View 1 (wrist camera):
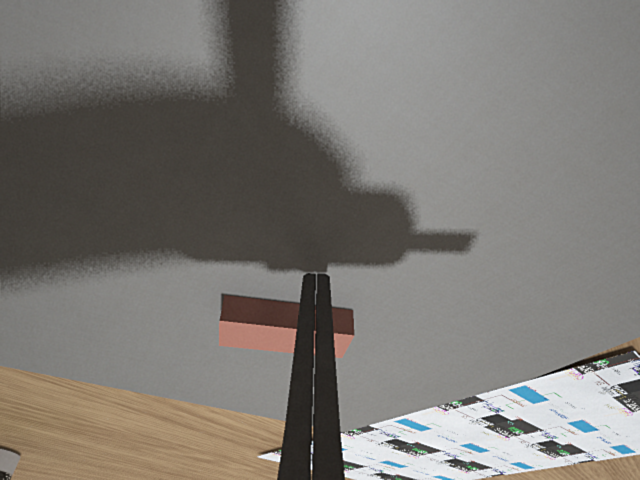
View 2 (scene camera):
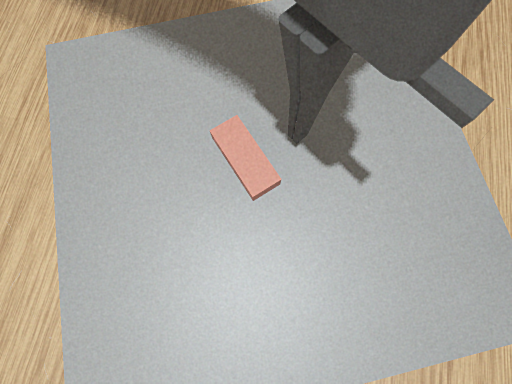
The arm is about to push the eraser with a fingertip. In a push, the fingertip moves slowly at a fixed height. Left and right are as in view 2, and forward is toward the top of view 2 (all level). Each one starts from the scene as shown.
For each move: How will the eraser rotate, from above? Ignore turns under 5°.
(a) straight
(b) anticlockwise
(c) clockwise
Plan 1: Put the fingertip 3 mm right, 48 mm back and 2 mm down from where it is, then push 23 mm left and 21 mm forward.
a
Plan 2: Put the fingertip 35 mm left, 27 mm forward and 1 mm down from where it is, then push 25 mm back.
b
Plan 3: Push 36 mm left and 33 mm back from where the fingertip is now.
c
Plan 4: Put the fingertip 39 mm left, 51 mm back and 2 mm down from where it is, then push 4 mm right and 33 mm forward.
b
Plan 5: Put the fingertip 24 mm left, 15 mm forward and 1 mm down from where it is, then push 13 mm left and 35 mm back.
b
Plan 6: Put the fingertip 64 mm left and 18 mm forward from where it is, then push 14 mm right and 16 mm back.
a
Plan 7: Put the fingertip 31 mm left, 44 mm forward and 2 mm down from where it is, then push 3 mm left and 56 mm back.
b
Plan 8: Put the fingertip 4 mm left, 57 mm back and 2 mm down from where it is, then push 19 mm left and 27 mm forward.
a
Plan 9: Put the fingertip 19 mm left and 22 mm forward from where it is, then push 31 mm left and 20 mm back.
b
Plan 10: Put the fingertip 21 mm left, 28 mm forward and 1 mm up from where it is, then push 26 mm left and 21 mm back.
b
